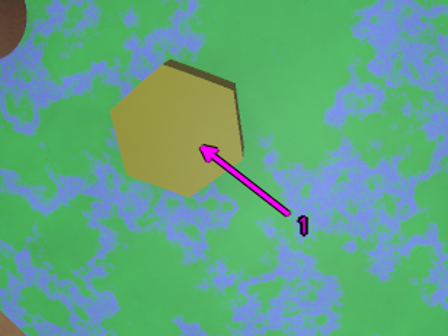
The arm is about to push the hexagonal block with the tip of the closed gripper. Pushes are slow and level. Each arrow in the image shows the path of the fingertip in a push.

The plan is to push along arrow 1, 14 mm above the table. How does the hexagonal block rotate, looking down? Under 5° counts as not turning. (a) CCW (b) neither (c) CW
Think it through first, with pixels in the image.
The push goes from (287, 213) to (203, 148).
In the image, it goes mostly left.
The center of mass is at (179, 128).
The push's line passes through the center of mass.
Pushing left, through the center of mass, slides it with almost no turn.
Answer: b
